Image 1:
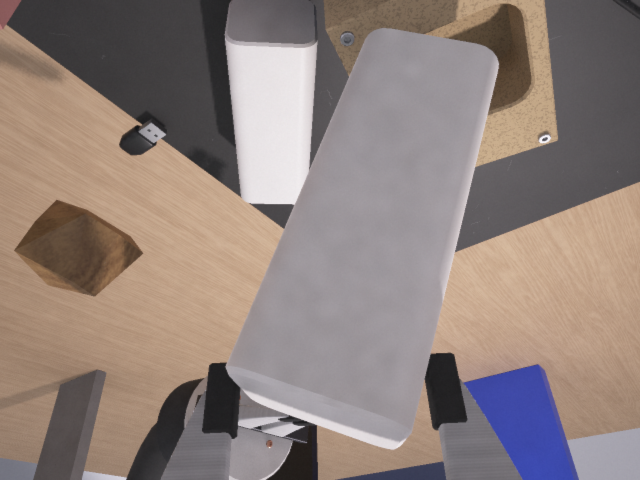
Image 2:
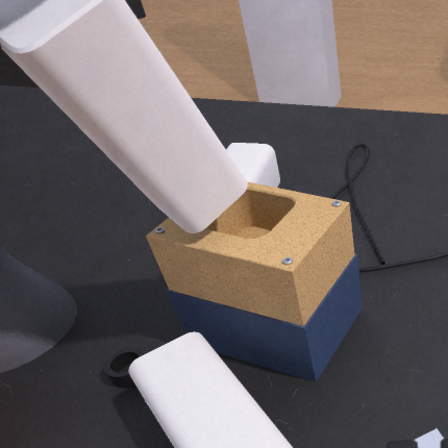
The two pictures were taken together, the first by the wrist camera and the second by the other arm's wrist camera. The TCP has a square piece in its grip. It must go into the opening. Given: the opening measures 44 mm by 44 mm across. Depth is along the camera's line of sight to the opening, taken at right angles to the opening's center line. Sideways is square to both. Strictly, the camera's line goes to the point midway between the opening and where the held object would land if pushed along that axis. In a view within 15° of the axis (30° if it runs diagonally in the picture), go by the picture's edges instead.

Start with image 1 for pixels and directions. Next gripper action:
Tilt the square piece's tail end 22° to the right, pivoting on its tip. Twist it 23° anticlockwise, as seen from its tail end. Move the square piece 14 mm to the right and 15 mm away from the viewer. Then guide it straight in.

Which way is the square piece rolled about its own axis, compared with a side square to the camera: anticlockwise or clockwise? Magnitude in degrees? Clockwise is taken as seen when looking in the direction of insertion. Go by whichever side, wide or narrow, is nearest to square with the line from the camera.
anticlockwise, 6°
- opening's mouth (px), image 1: [465, 75]
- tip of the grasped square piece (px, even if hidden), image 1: [424, 86]
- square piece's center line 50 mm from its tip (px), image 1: [384, 208]
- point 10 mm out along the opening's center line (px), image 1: [471, 92]
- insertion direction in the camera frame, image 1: [-0.03, -0.81, 0.59]
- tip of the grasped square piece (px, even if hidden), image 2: [201, 193]
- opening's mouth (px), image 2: [247, 211]
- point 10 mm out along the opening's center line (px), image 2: [243, 195]
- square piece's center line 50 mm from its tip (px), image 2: [145, 125]
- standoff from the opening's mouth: 16 mm
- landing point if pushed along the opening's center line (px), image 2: [210, 219]
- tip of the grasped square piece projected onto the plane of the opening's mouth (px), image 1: [417, 57]

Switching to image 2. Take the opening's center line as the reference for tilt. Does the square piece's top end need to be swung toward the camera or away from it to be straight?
The top end needs to be swung away from the camera.

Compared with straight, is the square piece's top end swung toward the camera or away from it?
The top end is swung toward the camera.
